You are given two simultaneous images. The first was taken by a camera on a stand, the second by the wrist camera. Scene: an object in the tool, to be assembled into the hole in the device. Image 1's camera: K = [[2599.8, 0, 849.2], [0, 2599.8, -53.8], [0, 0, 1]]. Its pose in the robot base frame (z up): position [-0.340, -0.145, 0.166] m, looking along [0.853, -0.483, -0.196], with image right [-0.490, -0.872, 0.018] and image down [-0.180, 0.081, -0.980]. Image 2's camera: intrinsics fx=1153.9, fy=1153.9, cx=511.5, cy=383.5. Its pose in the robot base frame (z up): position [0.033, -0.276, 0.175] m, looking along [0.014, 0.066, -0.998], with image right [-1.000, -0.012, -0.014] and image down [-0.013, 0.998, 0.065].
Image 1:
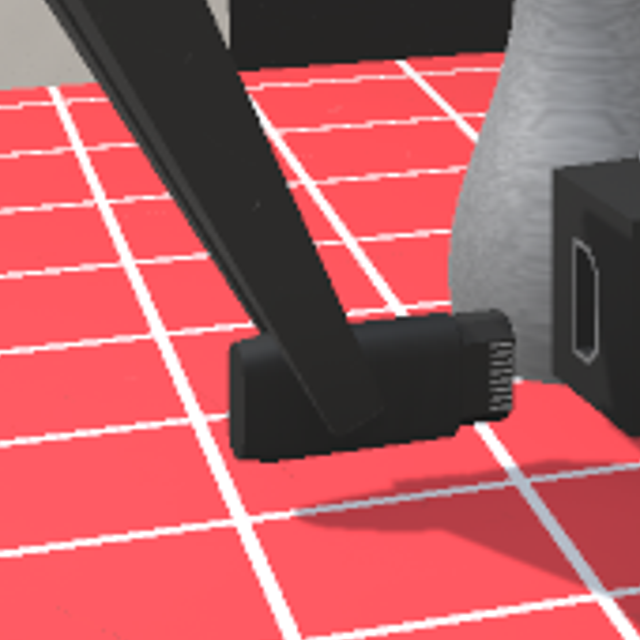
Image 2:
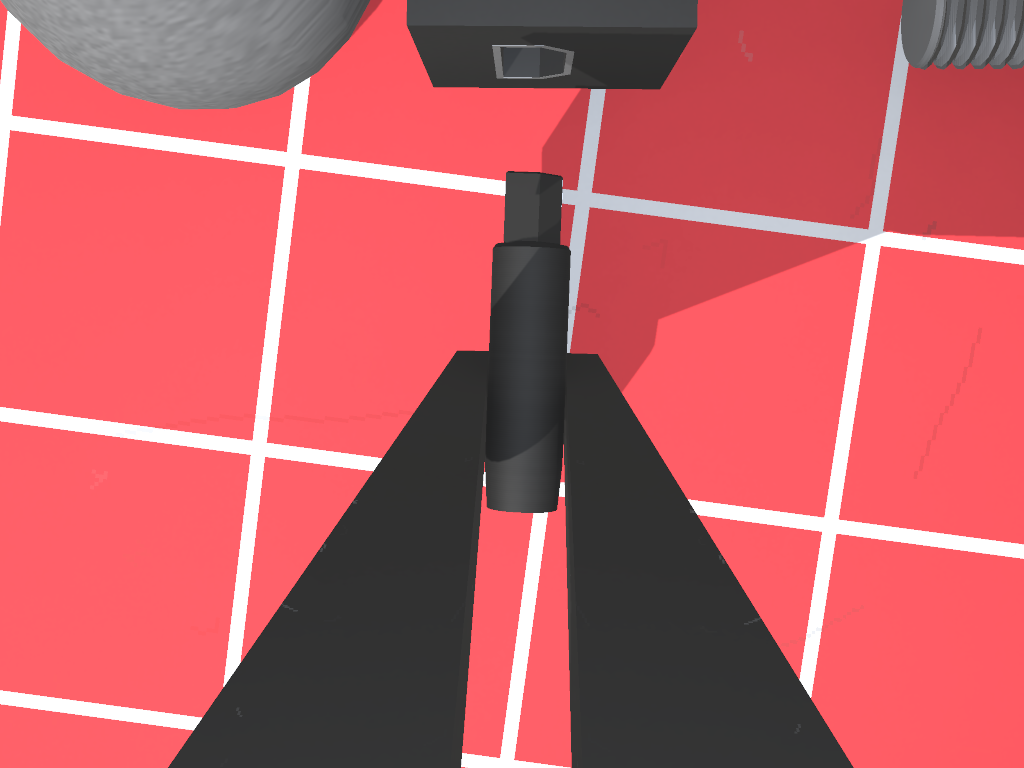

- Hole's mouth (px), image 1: (585, 303)
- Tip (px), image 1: (506, 367)
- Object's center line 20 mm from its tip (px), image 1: (386, 382)
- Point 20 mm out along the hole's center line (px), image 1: (470, 322)
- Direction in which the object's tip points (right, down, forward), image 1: [0.88, -0.05, 0.47]
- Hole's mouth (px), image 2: (533, 63)
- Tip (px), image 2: (534, 181)
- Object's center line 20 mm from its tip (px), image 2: (528, 328)
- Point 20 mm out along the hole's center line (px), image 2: (531, 220)
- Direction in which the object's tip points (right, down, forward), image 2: [0.04, -1.00, -0.04]
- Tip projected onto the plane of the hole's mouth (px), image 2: (535, 76)
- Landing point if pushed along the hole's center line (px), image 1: (586, 353)
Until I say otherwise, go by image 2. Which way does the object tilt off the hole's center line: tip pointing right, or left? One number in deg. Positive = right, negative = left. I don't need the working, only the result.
1
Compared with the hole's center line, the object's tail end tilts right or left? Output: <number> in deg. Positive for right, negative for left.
-1
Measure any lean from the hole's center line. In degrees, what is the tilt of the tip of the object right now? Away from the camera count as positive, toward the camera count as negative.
+2°
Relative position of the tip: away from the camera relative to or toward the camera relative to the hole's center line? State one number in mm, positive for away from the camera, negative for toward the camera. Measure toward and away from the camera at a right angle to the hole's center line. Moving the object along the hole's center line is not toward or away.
8
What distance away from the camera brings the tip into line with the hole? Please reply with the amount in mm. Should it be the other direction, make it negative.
-8
